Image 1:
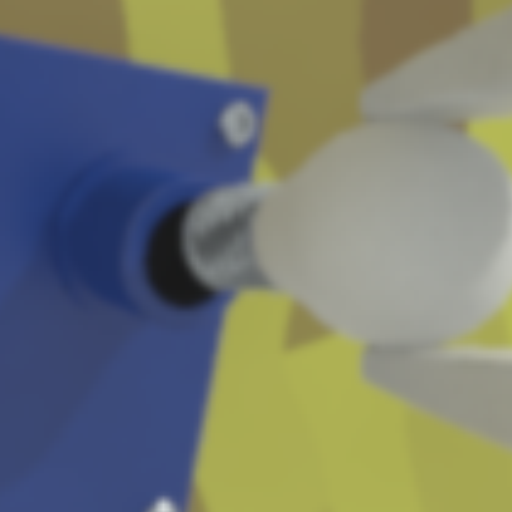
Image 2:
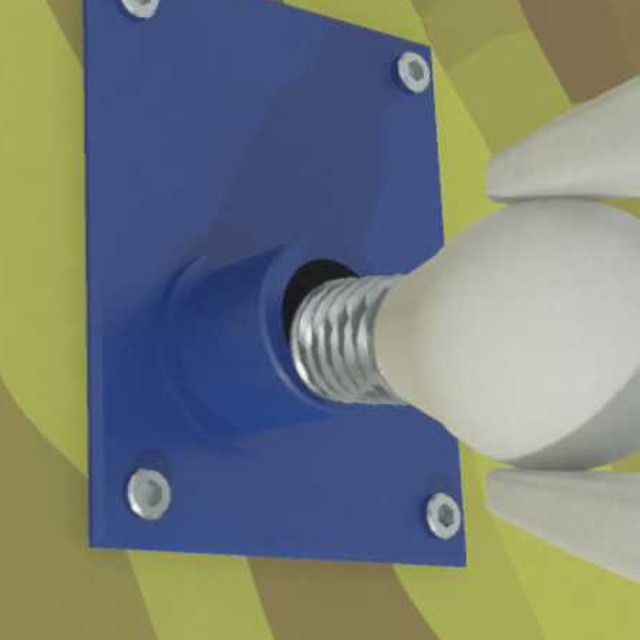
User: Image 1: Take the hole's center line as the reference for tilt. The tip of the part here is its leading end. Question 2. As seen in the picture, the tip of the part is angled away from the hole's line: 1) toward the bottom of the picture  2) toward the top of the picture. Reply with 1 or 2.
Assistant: 1
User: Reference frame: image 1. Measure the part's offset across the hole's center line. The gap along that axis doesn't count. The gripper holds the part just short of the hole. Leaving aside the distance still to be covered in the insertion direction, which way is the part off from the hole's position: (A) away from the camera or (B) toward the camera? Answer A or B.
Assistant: A
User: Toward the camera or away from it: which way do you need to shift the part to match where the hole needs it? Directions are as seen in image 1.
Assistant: Toward
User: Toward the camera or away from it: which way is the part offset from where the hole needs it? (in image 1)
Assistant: Away
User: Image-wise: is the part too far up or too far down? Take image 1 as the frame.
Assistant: Too far up
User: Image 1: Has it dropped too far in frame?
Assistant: No
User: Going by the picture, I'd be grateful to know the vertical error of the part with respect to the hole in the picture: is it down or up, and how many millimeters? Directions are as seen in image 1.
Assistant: Up, 2.8 mm
